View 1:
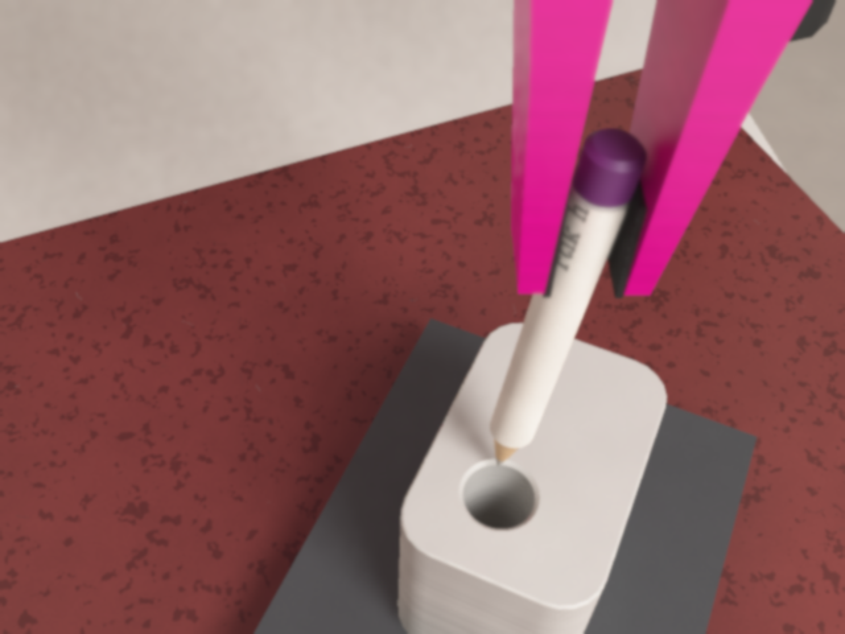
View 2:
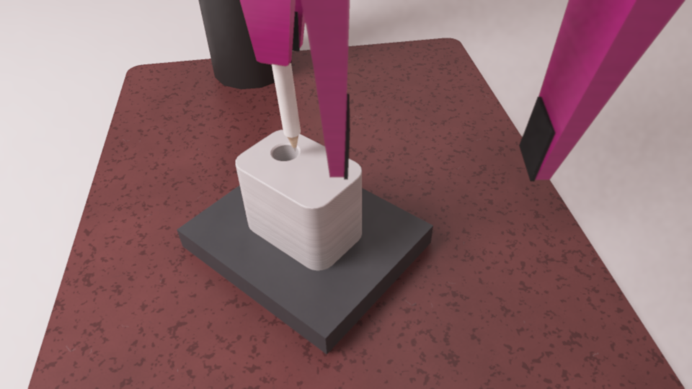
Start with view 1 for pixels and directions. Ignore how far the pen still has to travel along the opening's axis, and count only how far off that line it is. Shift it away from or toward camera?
Toward

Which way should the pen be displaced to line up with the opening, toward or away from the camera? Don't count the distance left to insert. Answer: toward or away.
toward

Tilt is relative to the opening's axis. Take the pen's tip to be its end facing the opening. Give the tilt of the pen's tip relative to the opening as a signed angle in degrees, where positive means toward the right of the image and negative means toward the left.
-5°

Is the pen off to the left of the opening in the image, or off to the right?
It's off to the left.
